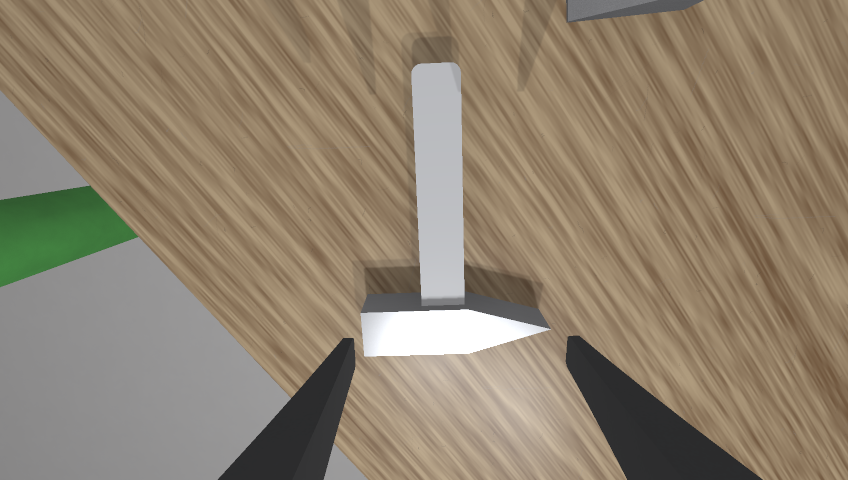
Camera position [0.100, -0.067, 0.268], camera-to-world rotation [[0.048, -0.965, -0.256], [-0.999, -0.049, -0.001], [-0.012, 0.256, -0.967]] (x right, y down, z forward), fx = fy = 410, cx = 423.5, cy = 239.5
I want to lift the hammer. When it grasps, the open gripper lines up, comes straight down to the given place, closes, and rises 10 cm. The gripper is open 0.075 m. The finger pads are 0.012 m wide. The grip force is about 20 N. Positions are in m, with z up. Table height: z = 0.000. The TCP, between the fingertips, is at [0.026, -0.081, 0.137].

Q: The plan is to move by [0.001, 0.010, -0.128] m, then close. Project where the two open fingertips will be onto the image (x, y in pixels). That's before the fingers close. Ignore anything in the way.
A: [373, 248] and [488, 247]

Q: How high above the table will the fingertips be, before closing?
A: 0.010 m

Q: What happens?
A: It swings in the fingers, since they grip too far from its center of mass.
